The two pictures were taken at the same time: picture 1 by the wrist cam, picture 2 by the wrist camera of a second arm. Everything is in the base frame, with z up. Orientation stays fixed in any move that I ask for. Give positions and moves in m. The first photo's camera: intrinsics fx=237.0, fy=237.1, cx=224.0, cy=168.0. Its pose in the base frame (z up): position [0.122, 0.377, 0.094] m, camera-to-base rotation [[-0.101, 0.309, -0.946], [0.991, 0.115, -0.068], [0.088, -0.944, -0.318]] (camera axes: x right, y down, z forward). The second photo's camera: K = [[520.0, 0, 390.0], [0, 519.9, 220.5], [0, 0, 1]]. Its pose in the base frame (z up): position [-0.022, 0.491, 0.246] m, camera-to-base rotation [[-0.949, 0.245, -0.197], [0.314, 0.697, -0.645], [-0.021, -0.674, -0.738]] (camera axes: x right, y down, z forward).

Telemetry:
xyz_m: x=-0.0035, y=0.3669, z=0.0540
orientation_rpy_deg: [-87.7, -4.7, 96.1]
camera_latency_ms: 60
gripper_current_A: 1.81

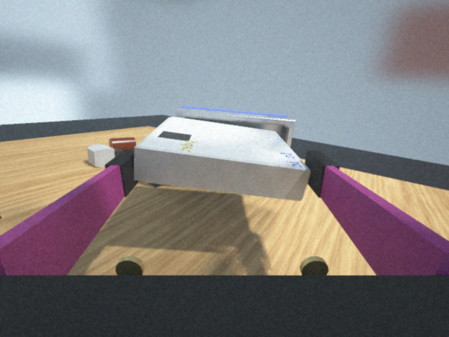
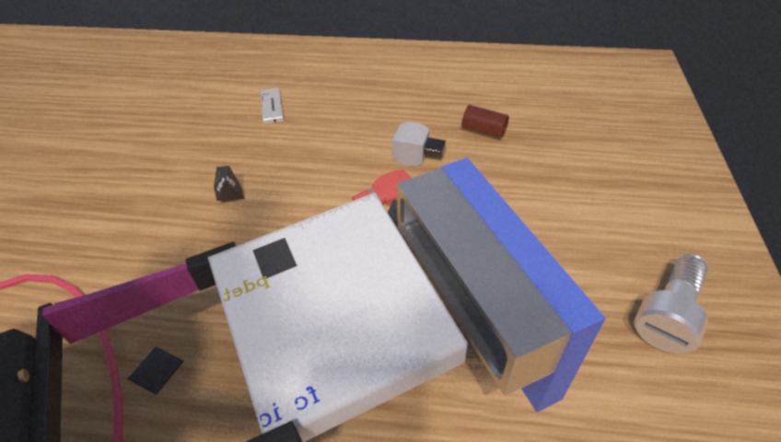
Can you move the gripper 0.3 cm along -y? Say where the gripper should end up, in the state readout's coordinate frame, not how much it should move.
x=-0.0035, y=0.3639, z=0.0540
